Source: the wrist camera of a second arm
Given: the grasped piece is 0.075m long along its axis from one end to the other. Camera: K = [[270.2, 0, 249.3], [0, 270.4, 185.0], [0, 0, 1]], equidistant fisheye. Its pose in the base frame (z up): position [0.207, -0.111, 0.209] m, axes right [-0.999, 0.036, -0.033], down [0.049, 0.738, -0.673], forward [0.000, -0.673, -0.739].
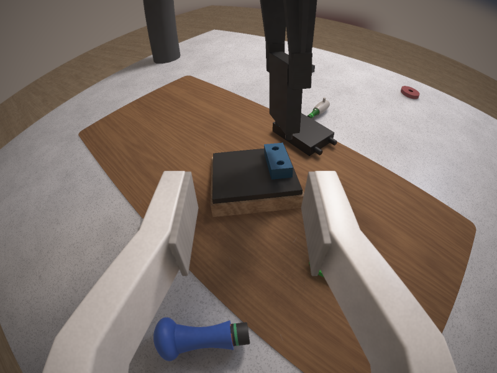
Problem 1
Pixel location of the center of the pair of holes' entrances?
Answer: (277, 155)

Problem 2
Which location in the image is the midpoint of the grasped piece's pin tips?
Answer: (283, 131)

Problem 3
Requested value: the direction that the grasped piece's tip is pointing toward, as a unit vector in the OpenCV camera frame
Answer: [0.04, 0.76, 0.65]

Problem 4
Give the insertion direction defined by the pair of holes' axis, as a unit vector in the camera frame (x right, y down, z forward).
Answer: [0.05, 0.79, 0.61]

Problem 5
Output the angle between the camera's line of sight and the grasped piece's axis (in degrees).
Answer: 61°

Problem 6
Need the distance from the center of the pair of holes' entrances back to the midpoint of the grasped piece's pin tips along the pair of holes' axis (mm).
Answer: 27 mm

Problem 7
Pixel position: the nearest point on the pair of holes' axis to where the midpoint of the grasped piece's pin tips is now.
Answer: (277, 131)

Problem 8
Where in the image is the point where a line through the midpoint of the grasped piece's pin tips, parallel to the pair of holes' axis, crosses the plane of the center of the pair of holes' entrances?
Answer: (282, 154)

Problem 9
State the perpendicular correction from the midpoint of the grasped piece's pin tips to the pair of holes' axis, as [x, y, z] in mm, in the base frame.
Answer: [5.6, -0.2, -0.1]

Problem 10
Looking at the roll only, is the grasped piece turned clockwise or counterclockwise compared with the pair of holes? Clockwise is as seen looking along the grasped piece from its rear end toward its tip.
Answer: Counterclockwise

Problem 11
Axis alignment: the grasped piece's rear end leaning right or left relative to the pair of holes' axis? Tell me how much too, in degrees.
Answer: Right, 1°

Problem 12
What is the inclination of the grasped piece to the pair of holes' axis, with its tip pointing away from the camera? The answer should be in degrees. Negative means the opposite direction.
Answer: 2

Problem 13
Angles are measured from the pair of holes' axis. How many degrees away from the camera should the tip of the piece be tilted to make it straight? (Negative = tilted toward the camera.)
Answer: -2°

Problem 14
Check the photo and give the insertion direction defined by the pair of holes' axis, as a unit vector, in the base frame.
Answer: [-0.01, 0.17, -0.99]
